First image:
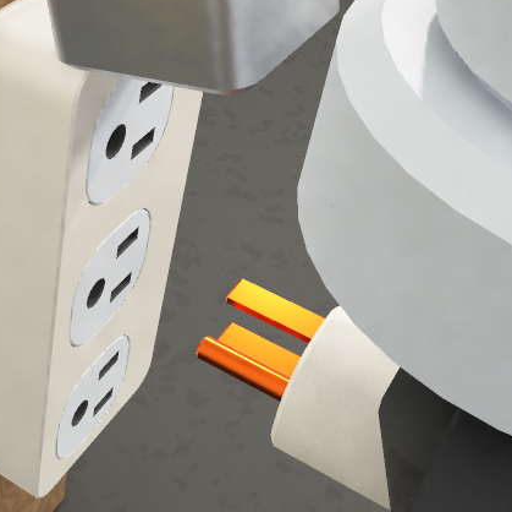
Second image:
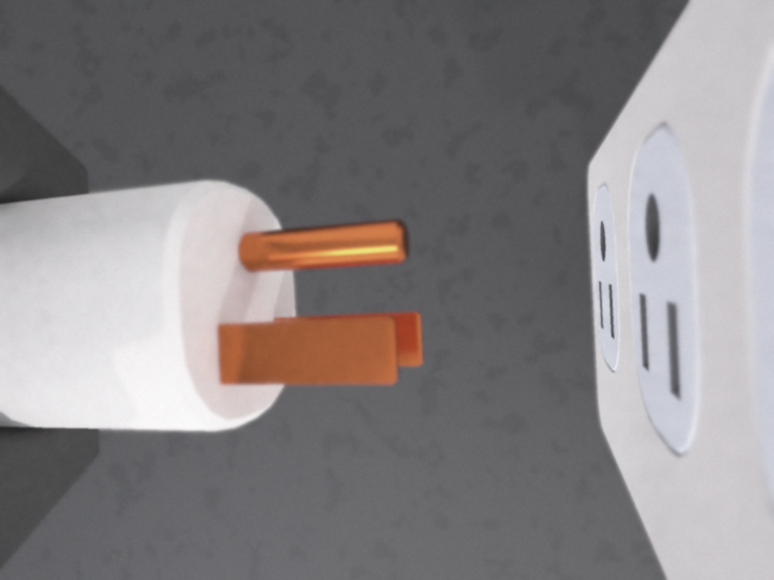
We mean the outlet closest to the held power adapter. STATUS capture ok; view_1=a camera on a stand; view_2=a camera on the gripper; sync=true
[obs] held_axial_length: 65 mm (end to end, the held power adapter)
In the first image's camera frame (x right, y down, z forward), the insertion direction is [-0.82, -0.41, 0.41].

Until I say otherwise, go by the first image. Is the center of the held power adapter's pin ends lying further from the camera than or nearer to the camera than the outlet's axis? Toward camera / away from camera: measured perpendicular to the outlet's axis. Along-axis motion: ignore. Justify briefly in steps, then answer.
The first image: tip at (215, 327), outlet at (111, 278)
The second image: tip at (408, 295), outlet at (654, 287)
Let g be the gap along the axis, d the offset away from the first image's camera, and s the offset downward in the first image
s ≈ -0.8 mm
In the first image it looks 22.6 mm out along the axis: 0.94 g + 0.33 d = 22.6
In the second image it looks -0.4 mm across the axis (down is positive): 0.66 d - 0.75 s = -0.4
Solving: g = 24.6 mm, d = -1.5 mm
Answer: Nearer
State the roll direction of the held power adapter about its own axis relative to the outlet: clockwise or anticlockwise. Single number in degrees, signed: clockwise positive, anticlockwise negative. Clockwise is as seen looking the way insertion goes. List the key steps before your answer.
Across its tip, its midline runs from (195, 353) to (235, 303)
Matched to the outlet, that would run from (195, 351) to (234, 304)
So it's rolled about 3° anticlockwise
Answer: -3
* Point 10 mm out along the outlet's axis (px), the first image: (152, 299)
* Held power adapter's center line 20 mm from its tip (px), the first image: (309, 375)
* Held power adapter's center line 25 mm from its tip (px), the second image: (202, 305)
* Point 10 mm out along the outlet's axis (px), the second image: (549, 292)
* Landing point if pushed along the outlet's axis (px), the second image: (658, 283)
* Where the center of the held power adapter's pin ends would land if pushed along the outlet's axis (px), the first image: (110, 273)
